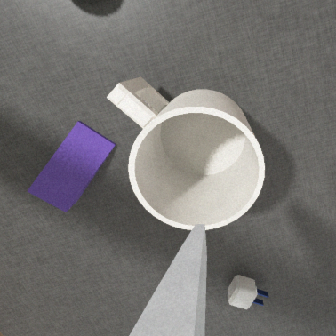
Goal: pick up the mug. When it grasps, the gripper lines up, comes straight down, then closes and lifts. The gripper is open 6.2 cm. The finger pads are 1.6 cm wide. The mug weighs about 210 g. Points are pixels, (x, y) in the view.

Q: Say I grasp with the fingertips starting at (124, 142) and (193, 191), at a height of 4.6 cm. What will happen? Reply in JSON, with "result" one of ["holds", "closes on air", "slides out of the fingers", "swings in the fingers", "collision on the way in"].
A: {"result": "collision on the way in"}
